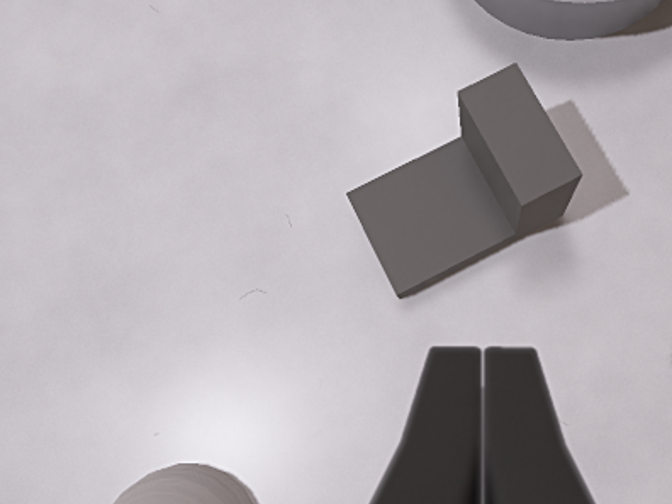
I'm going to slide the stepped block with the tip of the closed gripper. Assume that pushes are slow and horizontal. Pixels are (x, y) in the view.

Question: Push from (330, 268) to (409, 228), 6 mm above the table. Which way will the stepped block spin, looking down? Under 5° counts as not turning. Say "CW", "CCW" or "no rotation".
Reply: no rotation
